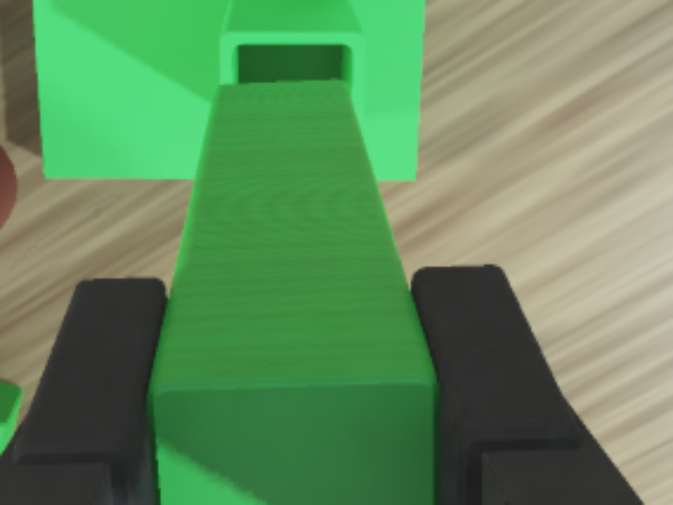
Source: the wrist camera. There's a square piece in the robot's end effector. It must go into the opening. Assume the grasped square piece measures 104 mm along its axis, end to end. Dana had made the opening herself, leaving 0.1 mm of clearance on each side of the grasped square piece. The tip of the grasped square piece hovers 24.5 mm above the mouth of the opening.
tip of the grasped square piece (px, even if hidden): (282, 147)
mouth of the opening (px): (291, 104)
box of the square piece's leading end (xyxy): [216, 82, 346, 209]
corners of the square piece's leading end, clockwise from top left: (216, 87), (344, 82), (346, 204), (223, 209)
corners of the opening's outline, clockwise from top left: (231, 44), (353, 44), (350, 162), (232, 161)
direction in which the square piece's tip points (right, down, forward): [0.03, -0.35, 0.94]
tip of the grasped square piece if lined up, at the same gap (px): (293, 140)
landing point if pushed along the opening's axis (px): (282, 110)
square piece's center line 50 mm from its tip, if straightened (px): (284, 260)
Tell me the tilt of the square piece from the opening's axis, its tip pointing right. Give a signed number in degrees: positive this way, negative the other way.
0
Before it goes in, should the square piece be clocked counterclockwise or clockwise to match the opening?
clockwise
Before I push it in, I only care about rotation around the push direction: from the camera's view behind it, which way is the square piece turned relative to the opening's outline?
Counterclockwise
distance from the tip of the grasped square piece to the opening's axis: 0.002 m
